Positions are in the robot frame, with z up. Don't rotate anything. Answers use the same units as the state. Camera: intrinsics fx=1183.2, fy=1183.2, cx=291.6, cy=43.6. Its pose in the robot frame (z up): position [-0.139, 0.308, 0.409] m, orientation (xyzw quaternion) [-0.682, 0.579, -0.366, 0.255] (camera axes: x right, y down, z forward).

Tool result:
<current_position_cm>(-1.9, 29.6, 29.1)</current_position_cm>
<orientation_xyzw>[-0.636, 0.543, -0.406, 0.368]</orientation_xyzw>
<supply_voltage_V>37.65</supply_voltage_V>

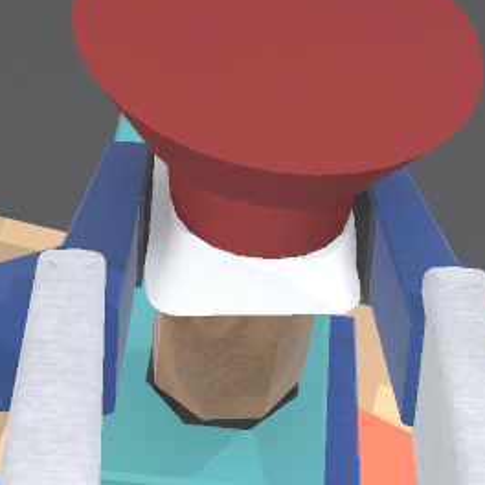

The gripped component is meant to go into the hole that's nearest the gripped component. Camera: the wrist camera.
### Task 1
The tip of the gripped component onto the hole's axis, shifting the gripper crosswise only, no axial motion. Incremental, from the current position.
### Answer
(0.4, 0.0, 0.0)
